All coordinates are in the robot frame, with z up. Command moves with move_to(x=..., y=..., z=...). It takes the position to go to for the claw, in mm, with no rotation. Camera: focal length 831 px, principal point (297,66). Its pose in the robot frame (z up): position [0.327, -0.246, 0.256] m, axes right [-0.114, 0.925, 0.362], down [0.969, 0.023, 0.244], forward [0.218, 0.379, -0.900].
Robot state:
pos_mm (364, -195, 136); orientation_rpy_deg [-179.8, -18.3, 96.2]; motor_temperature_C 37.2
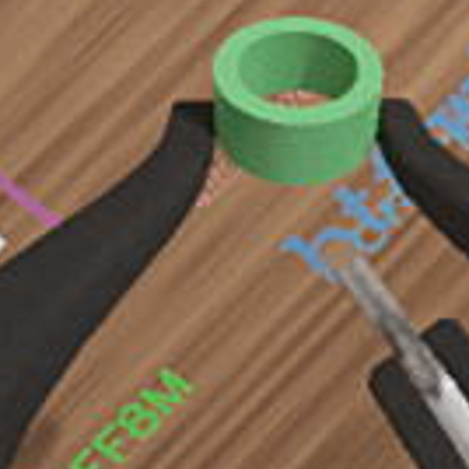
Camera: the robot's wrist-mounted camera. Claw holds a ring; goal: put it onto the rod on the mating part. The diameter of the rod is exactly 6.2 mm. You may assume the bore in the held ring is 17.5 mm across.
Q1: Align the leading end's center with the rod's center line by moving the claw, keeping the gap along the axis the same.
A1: move_to(x=368, y=-199, z=137)

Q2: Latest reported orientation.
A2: [-179.8, -18.3, 96.2]
